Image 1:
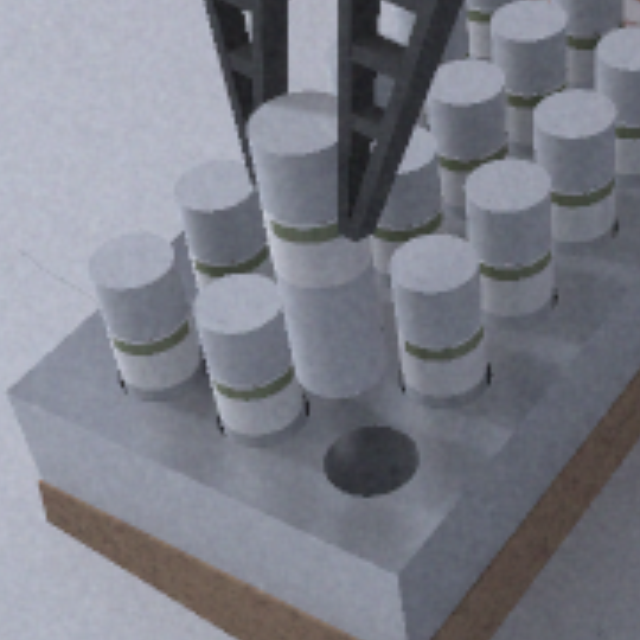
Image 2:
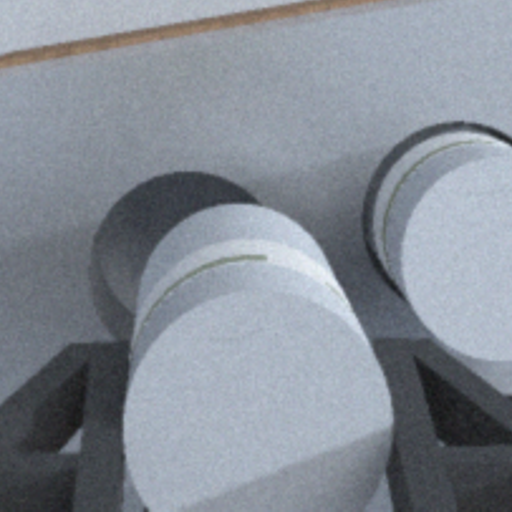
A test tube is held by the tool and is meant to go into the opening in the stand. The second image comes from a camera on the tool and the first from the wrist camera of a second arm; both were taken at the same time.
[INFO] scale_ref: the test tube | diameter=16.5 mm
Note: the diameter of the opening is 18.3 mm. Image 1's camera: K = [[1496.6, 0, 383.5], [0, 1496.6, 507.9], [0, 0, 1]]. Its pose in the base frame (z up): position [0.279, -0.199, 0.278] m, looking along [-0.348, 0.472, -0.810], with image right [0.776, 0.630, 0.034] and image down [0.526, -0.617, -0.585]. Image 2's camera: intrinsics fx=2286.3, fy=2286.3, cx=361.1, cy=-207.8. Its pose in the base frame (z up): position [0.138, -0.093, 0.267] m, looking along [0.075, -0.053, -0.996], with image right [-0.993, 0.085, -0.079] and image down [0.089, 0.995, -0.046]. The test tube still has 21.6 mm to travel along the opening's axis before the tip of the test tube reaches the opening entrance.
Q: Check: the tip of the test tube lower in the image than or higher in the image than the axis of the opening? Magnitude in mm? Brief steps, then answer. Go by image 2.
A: Leading end at x=236, y=301, opening at x=187, y=270
Gap along the axis ≈ 21.6 mm
Pushed straight in, it lands at x=230, y=267
Its miss has a component of 1.9 px toward the top of the picture
Scale that way ≈ 10.86 px/mm
Offset = 1.9 / 10.86 = 0.2 mm
Answer: higher, 0.2 mm
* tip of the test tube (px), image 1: x=341, y=368
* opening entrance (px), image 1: x=371, y=460
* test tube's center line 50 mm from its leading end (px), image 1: x=302, y=134
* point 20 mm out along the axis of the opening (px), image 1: x=359, y=384
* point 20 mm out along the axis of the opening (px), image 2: x=188, y=301
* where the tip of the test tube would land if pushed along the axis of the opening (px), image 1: x=355, y=451
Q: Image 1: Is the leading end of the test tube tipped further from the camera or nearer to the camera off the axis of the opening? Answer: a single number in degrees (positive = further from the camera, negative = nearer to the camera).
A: 0
